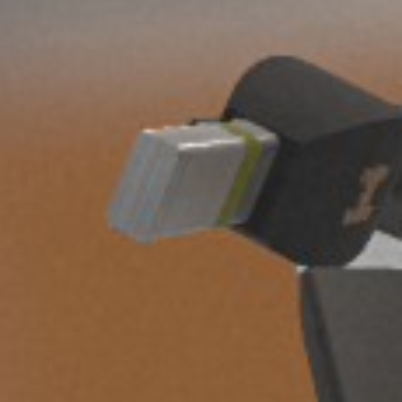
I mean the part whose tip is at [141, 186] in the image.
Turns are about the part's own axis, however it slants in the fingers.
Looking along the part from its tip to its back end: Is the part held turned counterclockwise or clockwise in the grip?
clockwise

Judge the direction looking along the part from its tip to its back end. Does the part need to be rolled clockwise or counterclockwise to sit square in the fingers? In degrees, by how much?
27.3 deg counterclockwise

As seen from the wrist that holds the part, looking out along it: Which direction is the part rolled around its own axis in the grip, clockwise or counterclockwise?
counterclockwise
